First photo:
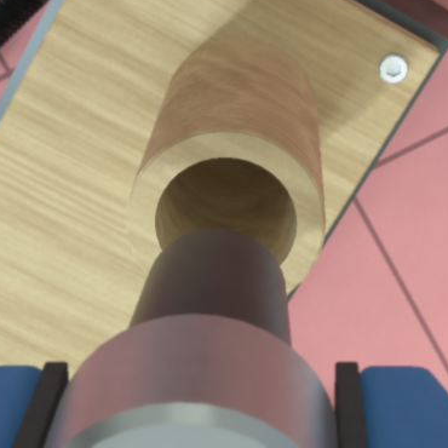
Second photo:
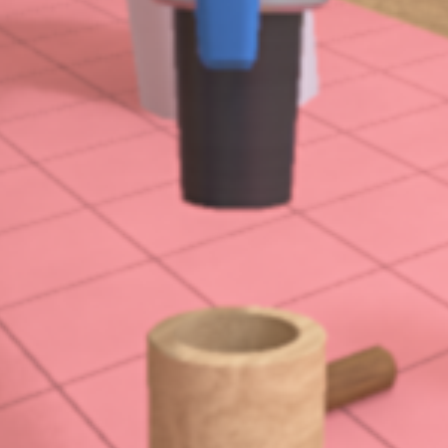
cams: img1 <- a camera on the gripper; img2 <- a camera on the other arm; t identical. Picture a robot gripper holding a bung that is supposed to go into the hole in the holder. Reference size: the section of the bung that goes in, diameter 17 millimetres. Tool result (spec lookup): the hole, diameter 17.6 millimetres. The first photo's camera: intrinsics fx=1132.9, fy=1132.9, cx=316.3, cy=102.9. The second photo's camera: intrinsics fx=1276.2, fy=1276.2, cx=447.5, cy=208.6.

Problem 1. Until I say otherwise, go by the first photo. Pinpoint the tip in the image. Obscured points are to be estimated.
(216, 293)
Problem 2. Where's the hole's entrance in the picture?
(226, 223)
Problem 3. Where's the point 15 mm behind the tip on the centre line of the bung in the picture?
(206, 365)
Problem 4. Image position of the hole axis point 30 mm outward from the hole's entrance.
(210, 345)
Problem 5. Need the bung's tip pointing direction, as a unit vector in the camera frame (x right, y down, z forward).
[-0.02, -0.30, 0.95]
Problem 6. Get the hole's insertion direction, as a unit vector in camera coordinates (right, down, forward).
[-0.02, -0.30, 0.95]
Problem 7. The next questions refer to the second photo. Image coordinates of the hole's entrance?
(237, 332)
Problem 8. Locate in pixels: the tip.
(236, 198)
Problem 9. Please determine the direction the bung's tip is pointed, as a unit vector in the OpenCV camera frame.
[-0.05, 0.97, 0.23]
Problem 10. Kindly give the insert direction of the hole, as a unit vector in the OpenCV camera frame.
[-0.05, 0.97, 0.23]
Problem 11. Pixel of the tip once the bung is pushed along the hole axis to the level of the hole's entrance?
(235, 332)
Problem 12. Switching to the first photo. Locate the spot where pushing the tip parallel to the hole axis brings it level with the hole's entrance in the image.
(225, 221)
